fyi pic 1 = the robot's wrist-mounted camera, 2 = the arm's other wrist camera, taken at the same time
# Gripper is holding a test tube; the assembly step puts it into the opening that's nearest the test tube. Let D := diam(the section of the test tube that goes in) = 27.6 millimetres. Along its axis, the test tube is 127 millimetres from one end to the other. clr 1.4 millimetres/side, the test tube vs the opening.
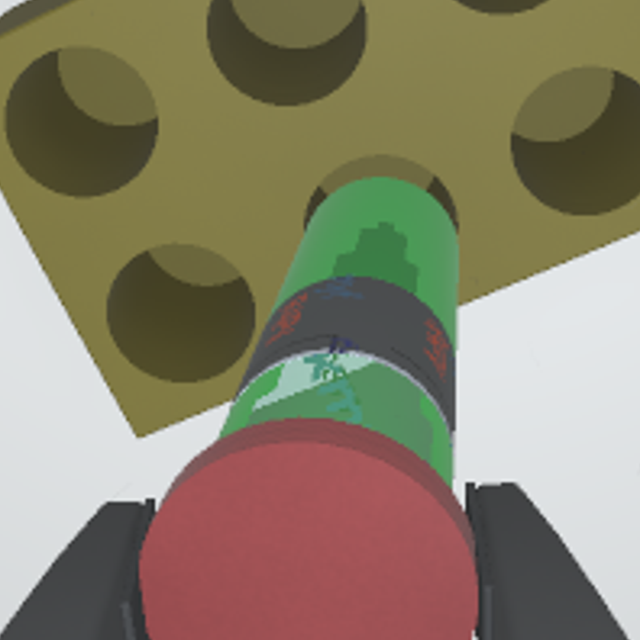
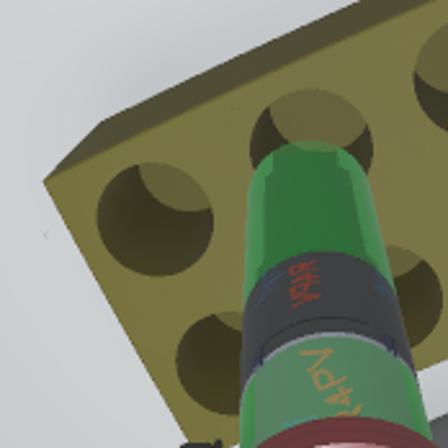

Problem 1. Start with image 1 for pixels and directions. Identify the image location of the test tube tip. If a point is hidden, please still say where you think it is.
[381, 251]
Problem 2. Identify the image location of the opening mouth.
[381, 229]
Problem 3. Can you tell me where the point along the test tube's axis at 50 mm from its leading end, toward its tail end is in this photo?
[361, 341]
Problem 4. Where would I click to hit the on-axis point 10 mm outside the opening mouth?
[382, 245]
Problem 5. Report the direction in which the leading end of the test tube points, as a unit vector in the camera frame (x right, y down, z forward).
[0.05, -0.31, 0.95]
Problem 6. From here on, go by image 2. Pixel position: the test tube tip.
[308, 197]
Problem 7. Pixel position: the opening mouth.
[311, 149]
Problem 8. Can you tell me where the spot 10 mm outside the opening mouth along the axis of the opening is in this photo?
[309, 159]
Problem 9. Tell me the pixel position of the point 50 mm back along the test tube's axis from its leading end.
[318, 292]
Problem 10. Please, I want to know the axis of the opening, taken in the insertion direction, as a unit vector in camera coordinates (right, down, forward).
[-0.03, -0.37, 0.93]
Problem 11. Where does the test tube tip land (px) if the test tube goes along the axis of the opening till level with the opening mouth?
[314, 167]
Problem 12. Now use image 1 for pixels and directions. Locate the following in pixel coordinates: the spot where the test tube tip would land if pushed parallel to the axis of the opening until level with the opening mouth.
[377, 207]
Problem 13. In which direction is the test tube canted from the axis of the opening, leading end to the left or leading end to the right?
Right
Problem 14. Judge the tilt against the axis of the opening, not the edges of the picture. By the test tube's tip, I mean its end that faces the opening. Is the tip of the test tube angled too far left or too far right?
Too far right
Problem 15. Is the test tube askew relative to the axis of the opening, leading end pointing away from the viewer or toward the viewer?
Away
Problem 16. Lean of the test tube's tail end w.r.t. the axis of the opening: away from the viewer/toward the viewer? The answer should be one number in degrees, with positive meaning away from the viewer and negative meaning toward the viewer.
-4.4
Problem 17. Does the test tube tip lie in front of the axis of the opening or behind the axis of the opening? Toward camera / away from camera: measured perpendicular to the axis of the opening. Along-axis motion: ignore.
In front
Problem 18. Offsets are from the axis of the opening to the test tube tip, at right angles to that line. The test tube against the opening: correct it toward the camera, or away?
away
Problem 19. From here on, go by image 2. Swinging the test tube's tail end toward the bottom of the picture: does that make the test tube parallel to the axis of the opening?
No
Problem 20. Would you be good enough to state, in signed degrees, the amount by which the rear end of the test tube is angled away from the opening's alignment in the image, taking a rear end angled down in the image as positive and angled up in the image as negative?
+4.0°
